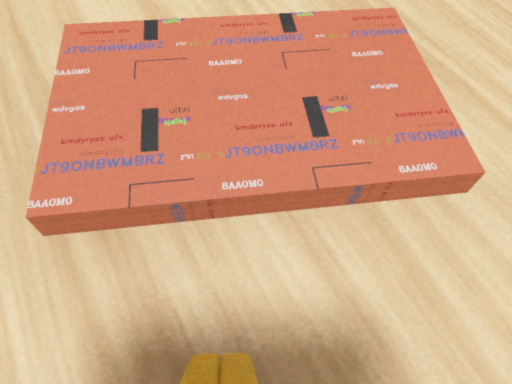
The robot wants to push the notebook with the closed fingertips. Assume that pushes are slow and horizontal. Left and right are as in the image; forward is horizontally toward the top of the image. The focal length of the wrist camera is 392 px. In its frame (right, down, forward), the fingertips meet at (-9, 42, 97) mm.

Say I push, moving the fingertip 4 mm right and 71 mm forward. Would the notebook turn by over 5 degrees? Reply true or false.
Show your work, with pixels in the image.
The push goes from (221, 361) to (243, 139).
In the image, it goes mostly up.
The center of mass is at (249, 101).
The push's line passes through the center of mass.
Pushing up, through the center of mass, slides it with almost no turn.
Answer: false

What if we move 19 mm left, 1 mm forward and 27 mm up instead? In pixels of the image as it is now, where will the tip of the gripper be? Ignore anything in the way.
(115, 332)

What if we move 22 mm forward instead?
(224, 276)

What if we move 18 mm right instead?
(295, 362)
